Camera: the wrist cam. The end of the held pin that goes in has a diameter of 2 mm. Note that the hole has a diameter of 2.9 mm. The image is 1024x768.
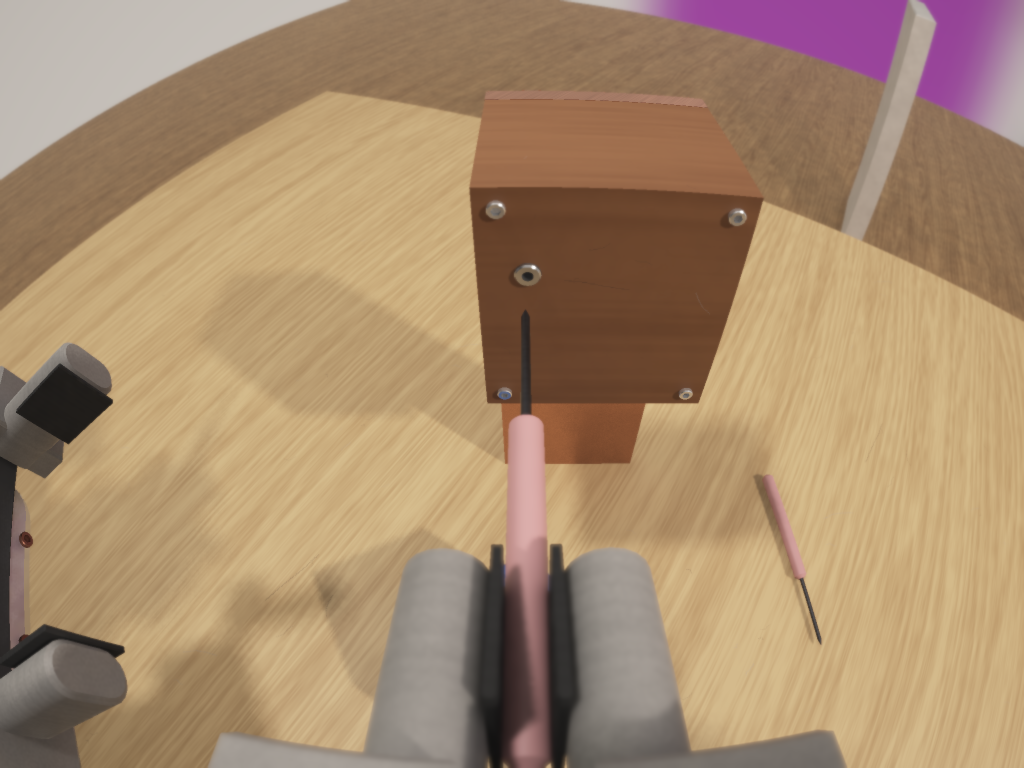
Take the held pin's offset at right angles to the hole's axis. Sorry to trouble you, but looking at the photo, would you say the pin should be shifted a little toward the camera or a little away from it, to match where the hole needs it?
toward
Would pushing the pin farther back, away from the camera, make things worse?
Yes
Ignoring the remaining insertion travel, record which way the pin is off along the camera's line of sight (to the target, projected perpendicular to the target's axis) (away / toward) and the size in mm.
Away, 2 mm
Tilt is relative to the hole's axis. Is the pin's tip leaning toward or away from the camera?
It's leaning away from the camera.
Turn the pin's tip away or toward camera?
toward
